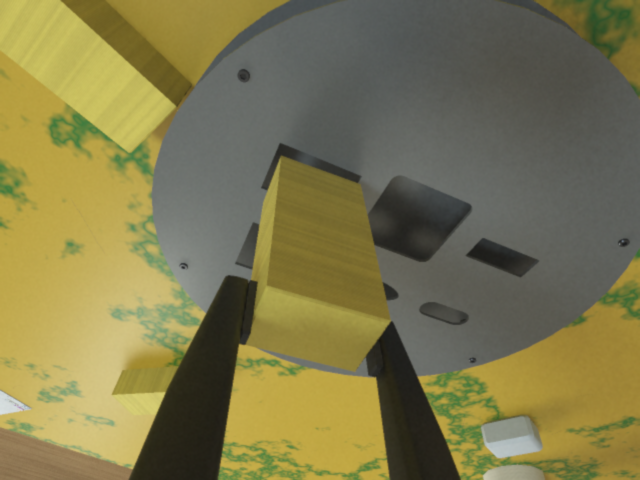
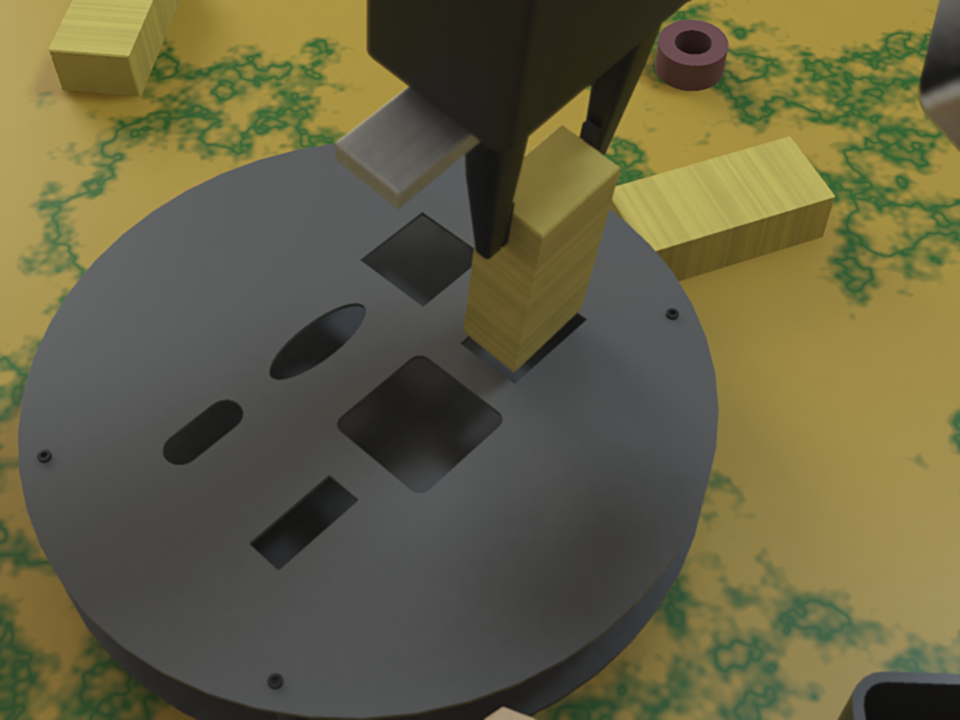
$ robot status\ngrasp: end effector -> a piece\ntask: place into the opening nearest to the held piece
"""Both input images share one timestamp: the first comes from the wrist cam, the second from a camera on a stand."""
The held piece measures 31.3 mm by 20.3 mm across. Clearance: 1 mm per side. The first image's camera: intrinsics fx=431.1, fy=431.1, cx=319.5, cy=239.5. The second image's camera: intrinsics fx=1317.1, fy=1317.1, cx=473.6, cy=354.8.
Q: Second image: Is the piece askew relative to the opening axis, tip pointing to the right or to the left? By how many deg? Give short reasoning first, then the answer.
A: Tip at (522, 320)
50 mm back along its center line: (542, 225)
If it were straight, that would be at (525, 206)
The difference has a component of 17.0 px to the right
At about 3.7 px/mm, that's 17.0 / 3.7 = 4.6 mm
Its rear end leans asin(4.6 / 50) = 5° that way, so its tip points to the left
So: left, 5°

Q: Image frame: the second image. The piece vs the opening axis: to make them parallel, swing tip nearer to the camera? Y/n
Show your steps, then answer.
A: Tip at (522, 320)
50 mm back along its center line: (542, 225)
If it were straight, that would be at (525, 206)
The difference has a component of 16.9 px nearer to the camera
At about 2.73 px/mm, that's 16.9 / 2.73 = 6.2 mm
Its rear end leans asin(6.2 / 50) = 7° that way, so its tip points further from the camera
So: yes
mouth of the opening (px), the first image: (310, 182)
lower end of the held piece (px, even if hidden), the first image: (311, 192)
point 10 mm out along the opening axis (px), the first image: (308, 197)
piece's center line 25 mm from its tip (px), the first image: (312, 229)
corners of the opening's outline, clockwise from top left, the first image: (279, 142), (362, 176), (337, 217), (260, 188)
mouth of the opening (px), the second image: (524, 331)
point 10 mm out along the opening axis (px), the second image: (524, 310)
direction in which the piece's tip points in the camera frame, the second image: [-0.07, 0.49, 0.87]
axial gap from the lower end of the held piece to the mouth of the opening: 6.2 mm
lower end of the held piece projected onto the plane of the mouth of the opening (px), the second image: (522, 333)
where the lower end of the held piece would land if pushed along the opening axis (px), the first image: (312, 183)

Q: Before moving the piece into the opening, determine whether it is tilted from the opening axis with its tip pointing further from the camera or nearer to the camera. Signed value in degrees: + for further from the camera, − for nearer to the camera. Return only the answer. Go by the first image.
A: 8

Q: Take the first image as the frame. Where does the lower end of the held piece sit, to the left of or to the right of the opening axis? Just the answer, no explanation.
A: right

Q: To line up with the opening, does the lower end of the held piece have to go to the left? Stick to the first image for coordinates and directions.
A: yes
